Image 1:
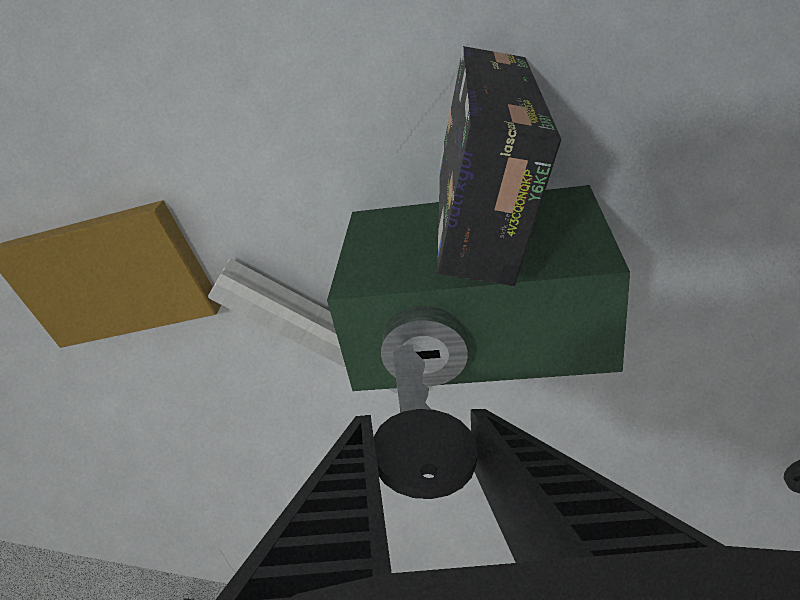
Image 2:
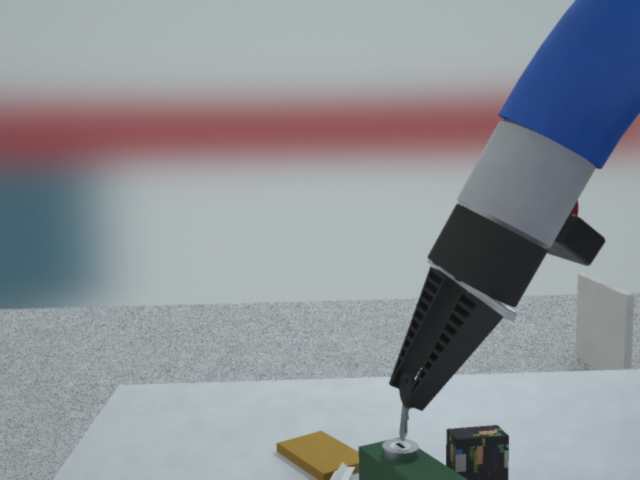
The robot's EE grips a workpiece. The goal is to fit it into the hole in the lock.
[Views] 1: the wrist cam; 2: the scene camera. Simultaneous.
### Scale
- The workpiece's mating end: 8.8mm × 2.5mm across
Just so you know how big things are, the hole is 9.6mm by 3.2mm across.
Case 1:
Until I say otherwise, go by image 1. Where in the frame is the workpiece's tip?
[407, 348]

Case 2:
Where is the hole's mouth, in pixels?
[424, 355]

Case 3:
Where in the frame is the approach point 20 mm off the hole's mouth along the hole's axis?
[421, 403]

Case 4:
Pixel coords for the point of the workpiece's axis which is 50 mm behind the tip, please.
[430, 486]

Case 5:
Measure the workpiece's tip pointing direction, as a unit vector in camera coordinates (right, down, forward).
[-0.10, -0.55, 0.83]

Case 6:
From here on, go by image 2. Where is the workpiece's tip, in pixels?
[402, 440]

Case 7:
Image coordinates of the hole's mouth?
[400, 445]

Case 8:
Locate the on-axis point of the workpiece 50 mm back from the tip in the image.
[409, 377]

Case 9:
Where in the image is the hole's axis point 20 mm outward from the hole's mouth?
[400, 418]

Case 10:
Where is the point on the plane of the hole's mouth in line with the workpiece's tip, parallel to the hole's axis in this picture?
[402, 442]

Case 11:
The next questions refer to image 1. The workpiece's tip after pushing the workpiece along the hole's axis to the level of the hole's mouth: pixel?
[407, 344]

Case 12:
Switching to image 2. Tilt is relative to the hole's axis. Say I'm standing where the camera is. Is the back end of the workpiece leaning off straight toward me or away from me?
Toward

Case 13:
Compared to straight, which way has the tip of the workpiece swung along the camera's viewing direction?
Away from the camera

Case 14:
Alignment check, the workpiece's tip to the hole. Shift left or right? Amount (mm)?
left, 1 mm

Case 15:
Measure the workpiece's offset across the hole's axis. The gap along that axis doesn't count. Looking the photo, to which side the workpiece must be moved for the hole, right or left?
Left

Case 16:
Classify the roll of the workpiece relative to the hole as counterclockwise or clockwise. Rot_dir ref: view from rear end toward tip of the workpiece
clockwise

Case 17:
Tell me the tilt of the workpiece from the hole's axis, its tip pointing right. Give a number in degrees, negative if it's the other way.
-6

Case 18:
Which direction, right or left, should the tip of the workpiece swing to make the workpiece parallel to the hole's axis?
right

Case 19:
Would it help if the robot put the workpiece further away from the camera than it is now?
No

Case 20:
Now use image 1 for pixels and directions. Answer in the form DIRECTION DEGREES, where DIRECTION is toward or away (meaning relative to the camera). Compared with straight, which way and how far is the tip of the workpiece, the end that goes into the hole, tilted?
away 3

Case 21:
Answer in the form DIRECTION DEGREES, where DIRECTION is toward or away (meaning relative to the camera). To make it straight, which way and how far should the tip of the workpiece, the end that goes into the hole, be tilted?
toward 3
